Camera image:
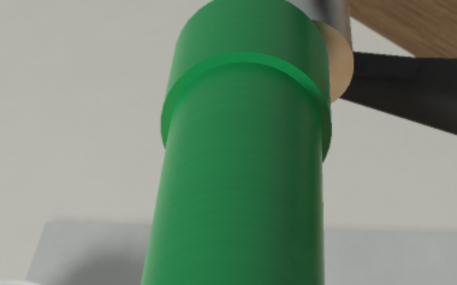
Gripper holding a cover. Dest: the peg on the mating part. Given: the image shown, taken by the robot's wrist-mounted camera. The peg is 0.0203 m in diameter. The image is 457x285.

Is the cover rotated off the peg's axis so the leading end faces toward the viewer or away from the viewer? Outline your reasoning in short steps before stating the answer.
If it were straight, the cover would be seen about 30° from end-on
It's seen about 28° from end-on
Its rear end leans 30 - 28 = 2° toward the viewer, so its leading end points away from the viewer
Final answer: away
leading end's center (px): (251, 68)
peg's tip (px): (302, 67)
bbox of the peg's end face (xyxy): [252, 19, 353, 111]
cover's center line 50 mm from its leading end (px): (238, 222)
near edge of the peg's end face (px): (305, 19)
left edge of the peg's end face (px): (252, 66)
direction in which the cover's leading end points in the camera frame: [0.03, -0.72, 0.69]
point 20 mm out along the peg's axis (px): (303, 124)
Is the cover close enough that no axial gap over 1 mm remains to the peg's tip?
yes
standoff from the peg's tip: 0.7 mm
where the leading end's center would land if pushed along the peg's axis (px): (251, 66)
